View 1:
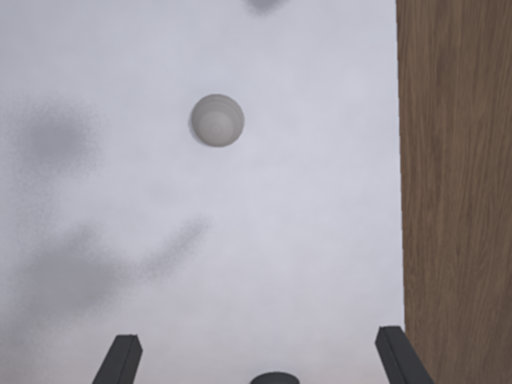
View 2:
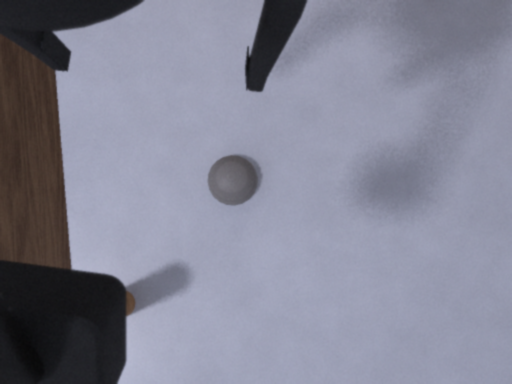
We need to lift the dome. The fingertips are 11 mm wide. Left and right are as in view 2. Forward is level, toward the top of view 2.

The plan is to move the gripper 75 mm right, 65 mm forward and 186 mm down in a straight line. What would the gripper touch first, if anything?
Nothing
